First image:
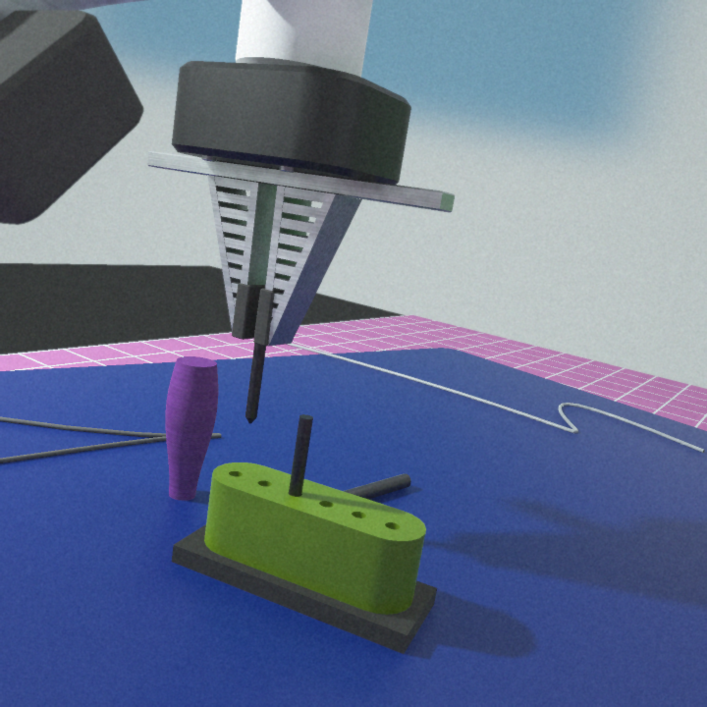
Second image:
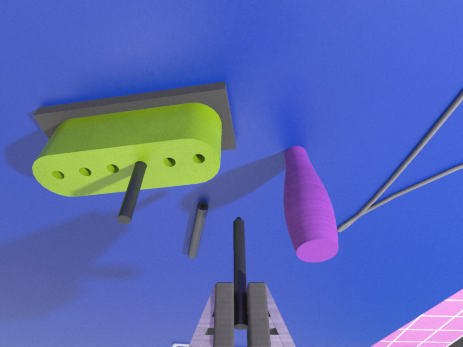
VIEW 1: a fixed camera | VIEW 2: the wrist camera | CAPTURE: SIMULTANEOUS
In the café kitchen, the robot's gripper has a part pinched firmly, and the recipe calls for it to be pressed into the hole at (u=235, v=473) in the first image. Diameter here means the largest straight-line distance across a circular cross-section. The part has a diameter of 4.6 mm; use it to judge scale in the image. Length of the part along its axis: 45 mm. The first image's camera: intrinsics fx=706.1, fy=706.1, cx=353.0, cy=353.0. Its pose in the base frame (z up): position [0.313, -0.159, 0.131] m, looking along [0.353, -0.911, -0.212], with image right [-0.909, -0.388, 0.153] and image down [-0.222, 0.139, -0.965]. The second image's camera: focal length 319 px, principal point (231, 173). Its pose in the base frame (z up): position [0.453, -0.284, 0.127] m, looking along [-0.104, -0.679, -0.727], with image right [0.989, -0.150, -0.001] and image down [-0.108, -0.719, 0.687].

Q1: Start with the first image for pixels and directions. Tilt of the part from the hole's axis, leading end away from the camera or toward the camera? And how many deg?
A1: 0.0°
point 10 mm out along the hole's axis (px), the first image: (239, 447)
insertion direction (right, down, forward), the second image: [0.00, -0.69, 0.73]
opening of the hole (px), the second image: (198, 158)
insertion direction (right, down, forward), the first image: [-0.15, 0.97, 0.21]
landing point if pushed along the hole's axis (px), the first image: (247, 444)
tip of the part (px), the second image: (238, 217)
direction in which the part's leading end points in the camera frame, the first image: [-0.15, 0.97, 0.21]
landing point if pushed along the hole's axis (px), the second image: (238, 201)
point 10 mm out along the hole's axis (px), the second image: (196, 176)

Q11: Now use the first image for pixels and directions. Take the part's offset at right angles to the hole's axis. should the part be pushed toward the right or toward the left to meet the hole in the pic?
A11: toward the left

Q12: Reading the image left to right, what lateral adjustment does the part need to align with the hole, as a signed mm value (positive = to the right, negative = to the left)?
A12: -2.9 mm

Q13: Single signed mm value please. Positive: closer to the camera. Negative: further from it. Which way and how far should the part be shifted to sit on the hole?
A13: 29.6

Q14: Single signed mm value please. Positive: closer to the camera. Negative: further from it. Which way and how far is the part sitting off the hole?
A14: -29.6
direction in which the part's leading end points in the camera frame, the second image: [0.00, -0.69, 0.73]
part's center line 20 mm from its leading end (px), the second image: (239, 258)
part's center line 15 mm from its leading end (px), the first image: (255, 386)
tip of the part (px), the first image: (250, 423)
